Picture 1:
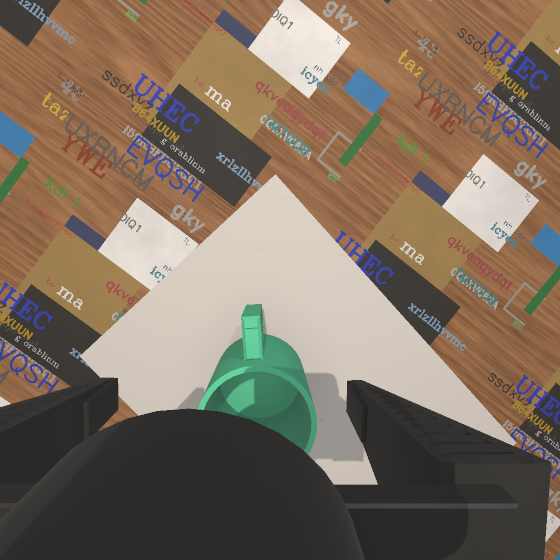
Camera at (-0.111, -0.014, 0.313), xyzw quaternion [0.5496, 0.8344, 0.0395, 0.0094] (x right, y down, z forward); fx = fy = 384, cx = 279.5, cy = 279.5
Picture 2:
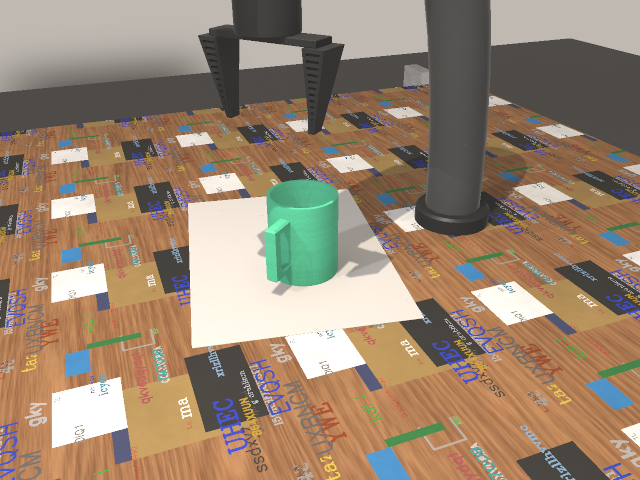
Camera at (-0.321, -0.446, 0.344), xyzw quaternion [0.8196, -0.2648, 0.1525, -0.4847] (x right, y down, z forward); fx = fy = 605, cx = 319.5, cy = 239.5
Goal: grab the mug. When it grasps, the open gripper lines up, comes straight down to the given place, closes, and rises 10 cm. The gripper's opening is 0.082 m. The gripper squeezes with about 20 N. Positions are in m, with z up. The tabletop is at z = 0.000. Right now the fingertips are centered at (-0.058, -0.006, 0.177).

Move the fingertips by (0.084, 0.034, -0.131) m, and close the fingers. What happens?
It slips out as the fingers close.

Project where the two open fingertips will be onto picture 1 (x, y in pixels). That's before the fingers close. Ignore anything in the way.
(191, 449) and (305, 449)

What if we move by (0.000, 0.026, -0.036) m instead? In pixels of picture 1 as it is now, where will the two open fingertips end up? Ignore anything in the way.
(202, 385) and (381, 387)

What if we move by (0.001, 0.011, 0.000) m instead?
(146, 408) and (373, 410)

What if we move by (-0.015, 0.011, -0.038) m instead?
(186, 340) and (364, 343)

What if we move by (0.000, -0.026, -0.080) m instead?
(131, 323) and (276, 325)

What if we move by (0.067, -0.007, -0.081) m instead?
(118, 441) and (260, 442)

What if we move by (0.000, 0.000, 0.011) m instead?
(105, 406) and (353, 408)

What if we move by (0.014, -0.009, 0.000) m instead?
(80, 419) and (308, 420)

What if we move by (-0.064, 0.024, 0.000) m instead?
(249, 254) and (479, 259)
